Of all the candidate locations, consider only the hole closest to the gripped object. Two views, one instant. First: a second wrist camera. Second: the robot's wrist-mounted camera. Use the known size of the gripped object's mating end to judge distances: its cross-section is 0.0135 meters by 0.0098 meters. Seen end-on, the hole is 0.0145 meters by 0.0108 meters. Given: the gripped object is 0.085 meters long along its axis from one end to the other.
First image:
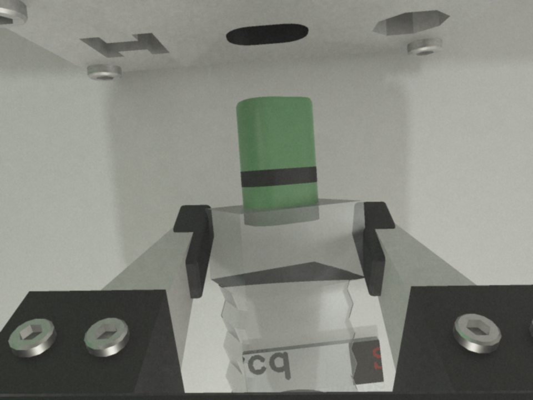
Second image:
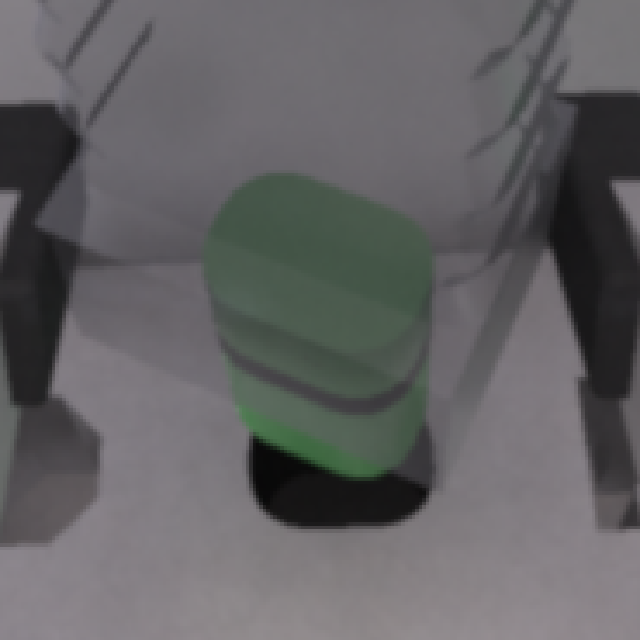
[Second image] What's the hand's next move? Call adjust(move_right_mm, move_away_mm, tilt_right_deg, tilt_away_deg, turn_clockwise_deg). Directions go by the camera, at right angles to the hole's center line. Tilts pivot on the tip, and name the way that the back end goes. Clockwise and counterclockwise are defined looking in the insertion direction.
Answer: adjust(0.4, -0.3, 0, 0, -26)
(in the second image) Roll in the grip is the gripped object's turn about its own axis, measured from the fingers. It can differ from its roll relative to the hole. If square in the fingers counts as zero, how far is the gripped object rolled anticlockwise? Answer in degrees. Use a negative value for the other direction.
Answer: -26
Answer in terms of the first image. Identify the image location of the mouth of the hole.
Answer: [267, 35]
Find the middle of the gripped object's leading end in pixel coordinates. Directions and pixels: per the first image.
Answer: [273, 101]
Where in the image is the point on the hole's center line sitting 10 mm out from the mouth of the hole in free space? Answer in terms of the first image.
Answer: [271, 92]
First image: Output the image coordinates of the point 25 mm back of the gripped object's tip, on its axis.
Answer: [283, 239]
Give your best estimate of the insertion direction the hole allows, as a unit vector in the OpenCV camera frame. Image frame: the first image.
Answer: [-0.07, -1.00, -0.07]
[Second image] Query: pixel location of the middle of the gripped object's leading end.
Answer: [330, 399]
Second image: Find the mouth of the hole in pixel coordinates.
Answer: [340, 459]
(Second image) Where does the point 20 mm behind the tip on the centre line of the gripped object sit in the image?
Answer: [318, 271]
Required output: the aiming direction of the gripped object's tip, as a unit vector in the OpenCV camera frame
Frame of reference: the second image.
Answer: [0.08, 0.56, 0.82]
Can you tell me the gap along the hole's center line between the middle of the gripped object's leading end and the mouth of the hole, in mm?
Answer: 12
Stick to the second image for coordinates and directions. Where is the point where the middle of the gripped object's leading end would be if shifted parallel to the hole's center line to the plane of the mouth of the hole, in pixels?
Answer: [335, 455]
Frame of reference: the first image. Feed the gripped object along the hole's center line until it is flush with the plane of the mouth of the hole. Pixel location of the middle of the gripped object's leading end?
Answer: [269, 35]
